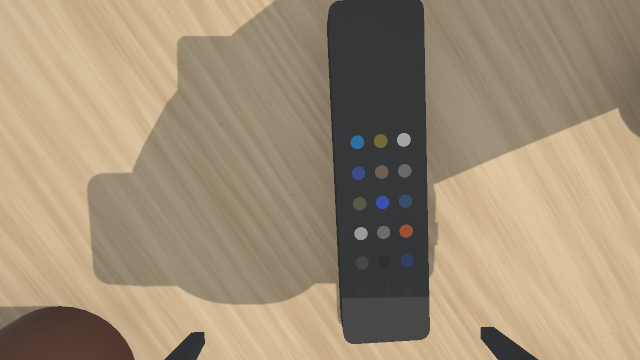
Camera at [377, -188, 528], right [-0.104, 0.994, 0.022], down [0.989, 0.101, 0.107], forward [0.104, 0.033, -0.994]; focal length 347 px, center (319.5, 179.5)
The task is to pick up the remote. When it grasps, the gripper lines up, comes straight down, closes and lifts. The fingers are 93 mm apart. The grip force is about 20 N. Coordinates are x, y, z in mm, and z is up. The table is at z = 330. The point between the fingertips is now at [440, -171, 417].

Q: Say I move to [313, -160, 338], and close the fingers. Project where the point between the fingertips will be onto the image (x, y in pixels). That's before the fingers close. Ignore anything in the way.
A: [378, 26]

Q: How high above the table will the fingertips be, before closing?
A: 8 mm

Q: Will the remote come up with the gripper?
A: Yes

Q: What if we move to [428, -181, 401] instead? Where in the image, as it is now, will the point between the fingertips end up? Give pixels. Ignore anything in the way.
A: [317, 279]

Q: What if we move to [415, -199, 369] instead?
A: [280, 221]

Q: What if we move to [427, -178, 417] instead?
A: [327, 296]

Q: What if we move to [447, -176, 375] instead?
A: [323, 295]

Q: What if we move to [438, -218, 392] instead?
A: [224, 284]

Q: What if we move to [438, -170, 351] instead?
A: [334, 261]
